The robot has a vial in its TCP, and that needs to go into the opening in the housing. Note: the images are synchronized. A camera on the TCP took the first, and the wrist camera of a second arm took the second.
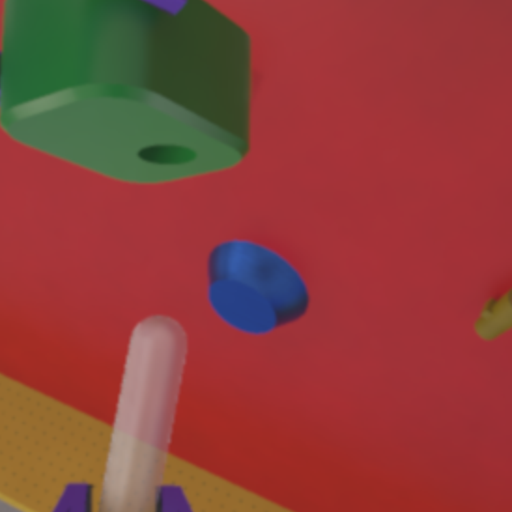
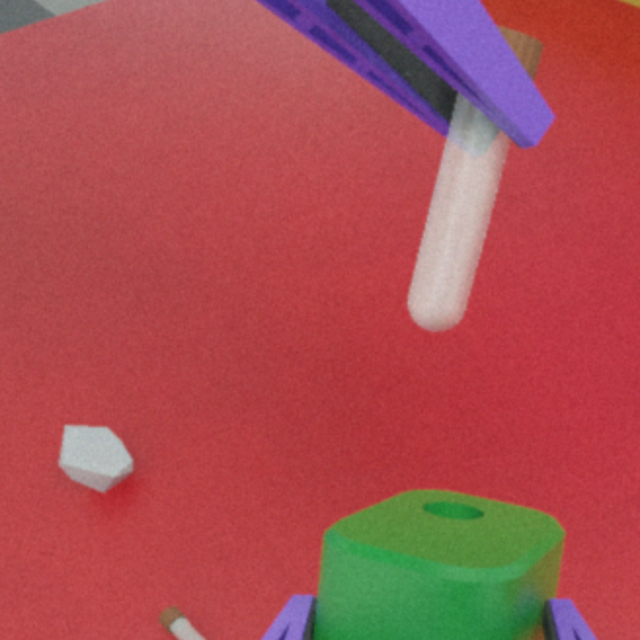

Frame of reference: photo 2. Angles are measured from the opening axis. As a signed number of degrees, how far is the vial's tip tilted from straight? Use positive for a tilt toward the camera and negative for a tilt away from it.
-6°
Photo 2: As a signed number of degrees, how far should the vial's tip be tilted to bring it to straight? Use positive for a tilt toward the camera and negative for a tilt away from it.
+6°
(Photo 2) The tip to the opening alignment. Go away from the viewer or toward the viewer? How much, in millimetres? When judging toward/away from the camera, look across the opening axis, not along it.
away, 3.5 mm
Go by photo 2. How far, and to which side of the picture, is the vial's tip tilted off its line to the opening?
8° to the left
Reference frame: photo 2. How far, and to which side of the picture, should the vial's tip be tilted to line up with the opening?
8° to the right
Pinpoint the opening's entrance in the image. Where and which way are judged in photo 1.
(167, 155)
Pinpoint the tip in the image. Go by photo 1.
(164, 316)
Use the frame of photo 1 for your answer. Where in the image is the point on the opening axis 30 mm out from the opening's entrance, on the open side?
(162, 346)
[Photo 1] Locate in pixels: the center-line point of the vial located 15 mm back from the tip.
(144, 419)
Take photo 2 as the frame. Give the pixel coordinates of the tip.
(430, 329)
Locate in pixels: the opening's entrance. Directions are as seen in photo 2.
(453, 510)
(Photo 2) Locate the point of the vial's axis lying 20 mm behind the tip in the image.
(467, 184)
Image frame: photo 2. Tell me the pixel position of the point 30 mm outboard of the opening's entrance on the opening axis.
(478, 308)
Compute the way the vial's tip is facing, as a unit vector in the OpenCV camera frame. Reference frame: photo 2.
[-0.25, 0.93, 0.28]
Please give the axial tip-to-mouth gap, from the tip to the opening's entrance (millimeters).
26.4 mm
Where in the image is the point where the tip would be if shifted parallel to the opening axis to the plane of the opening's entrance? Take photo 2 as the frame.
(409, 511)
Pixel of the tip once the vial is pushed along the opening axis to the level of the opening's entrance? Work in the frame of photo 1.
(168, 138)
